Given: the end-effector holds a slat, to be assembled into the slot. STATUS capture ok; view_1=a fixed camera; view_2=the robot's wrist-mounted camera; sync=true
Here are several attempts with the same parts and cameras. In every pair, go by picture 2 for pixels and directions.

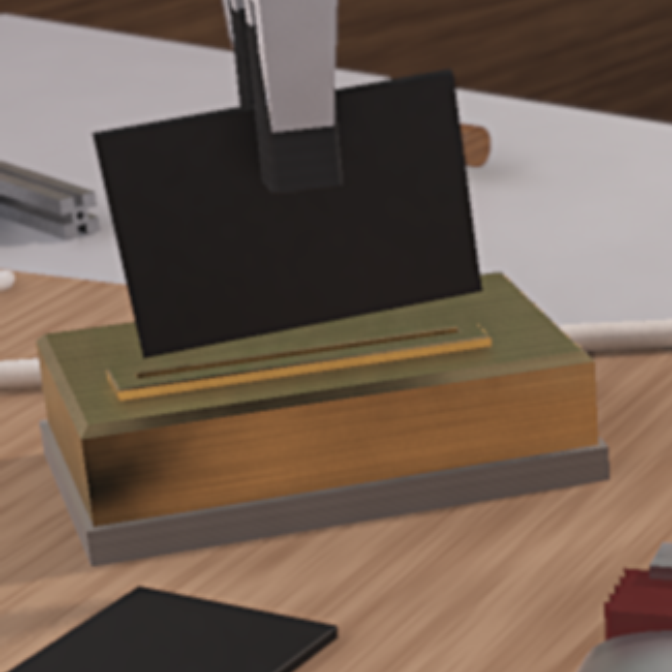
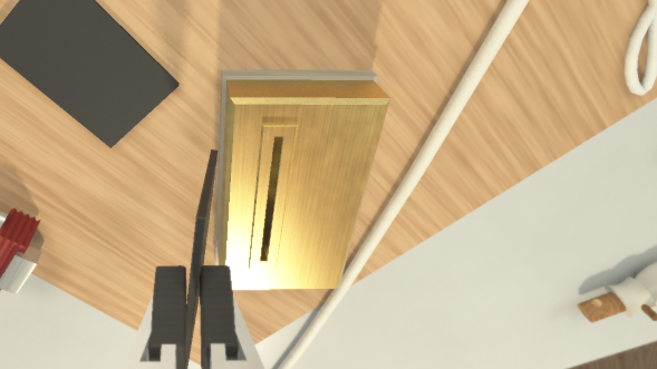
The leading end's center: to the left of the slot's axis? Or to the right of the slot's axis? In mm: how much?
Left, 24.7 mm

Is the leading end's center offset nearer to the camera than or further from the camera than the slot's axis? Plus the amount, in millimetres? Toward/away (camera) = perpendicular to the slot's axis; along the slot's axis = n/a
Nearer, 6.6 mm

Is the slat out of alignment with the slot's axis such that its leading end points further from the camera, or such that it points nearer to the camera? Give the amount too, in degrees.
Further, 7 degrees

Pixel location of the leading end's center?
(205, 224)

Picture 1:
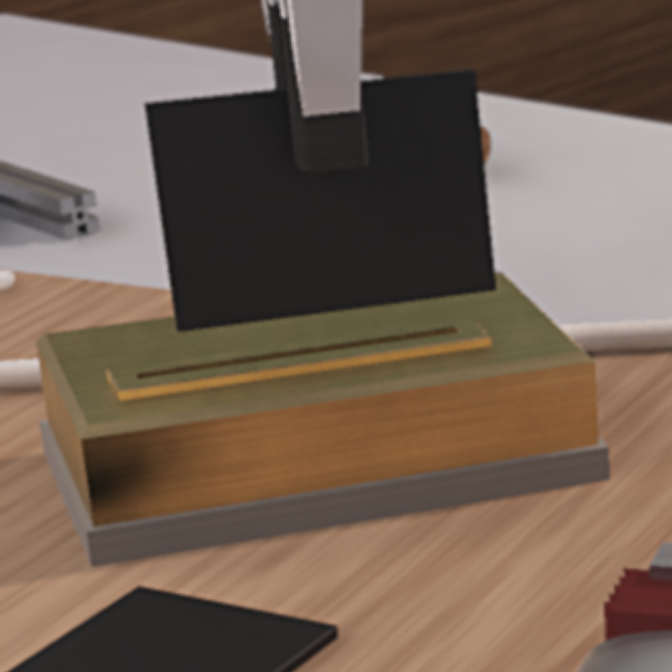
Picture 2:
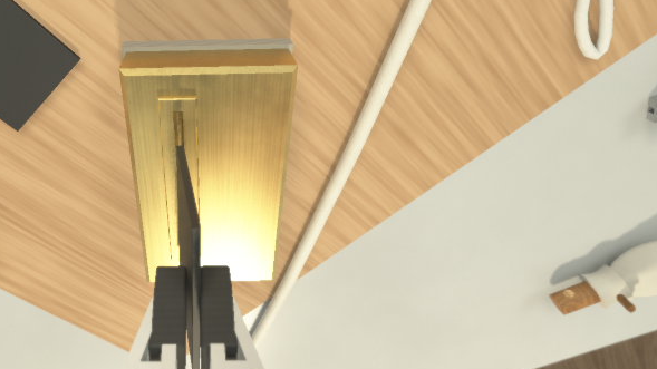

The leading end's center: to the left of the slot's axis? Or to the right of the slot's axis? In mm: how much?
Right, 0.4 mm

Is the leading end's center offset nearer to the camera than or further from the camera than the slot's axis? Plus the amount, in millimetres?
Further, 7.7 mm

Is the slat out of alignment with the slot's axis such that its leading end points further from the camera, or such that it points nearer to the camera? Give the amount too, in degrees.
Further, 1 degree

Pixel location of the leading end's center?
(181, 218)

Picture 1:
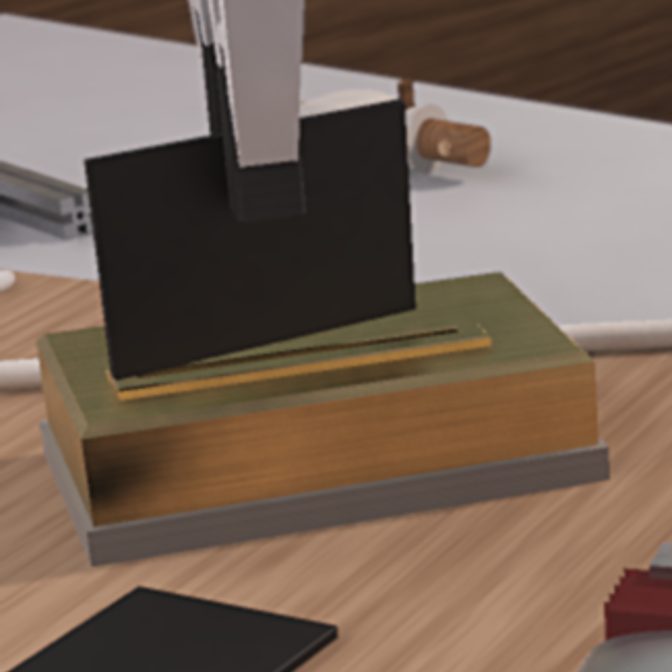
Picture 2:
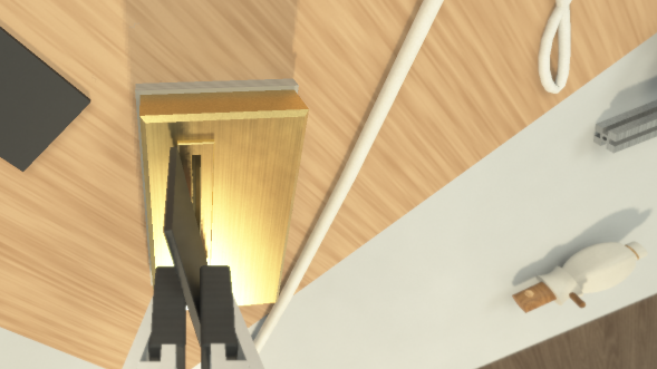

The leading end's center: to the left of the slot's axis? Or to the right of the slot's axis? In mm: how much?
Left, 0.8 mm

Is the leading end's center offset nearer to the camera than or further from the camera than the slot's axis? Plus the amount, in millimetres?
Nearer, 6.2 mm

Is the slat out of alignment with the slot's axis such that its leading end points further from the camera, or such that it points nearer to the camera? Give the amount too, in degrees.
Further, 1 degree

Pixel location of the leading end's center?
(192, 218)

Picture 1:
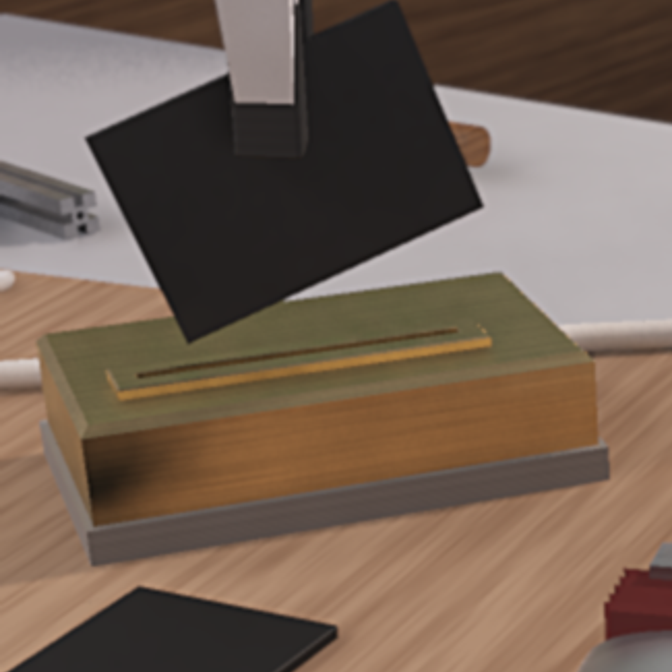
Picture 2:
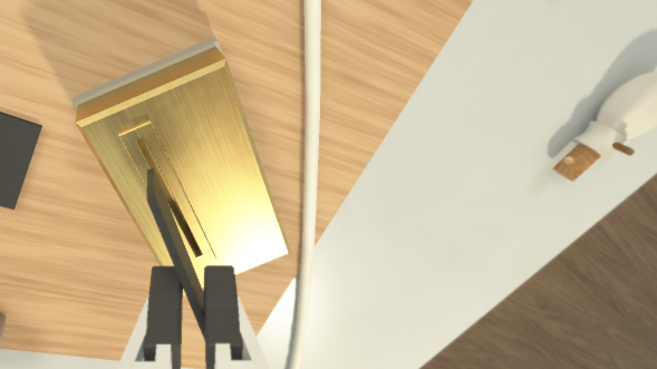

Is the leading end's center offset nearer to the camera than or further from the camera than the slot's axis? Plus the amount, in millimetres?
Further, 7.7 mm

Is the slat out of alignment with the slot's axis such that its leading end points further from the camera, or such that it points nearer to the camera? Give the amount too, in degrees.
Further, 19 degrees

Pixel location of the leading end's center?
(180, 243)
